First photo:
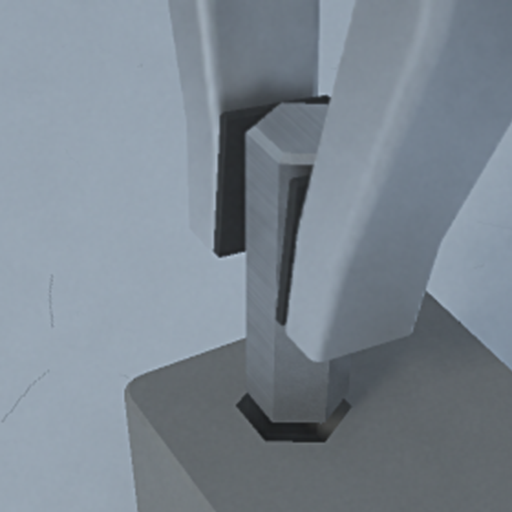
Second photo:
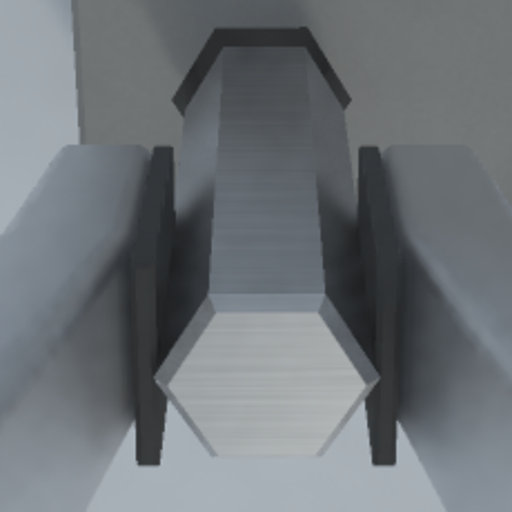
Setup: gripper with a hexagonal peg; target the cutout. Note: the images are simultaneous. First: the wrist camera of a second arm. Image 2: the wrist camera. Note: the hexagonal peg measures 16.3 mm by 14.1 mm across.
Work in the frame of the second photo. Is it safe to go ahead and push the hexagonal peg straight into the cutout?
Yes. It's lined up and straight, so push it straight in.
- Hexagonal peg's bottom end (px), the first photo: (297, 396)
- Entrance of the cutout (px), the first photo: (294, 406)
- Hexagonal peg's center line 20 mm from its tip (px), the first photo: (302, 295)
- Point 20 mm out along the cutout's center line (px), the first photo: (298, 307)
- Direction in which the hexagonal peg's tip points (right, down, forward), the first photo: [-0.07, 0.65, 0.76]
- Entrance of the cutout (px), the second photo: (261, 99)
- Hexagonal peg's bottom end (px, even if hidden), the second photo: (264, 106)
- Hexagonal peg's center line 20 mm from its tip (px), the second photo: (265, 202)
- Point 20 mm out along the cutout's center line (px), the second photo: (262, 192)
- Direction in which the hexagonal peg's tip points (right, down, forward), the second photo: [-0.01, -0.38, 0.93]
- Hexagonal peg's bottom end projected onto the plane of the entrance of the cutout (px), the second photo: (264, 96)
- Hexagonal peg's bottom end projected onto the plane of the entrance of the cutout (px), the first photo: (296, 406)
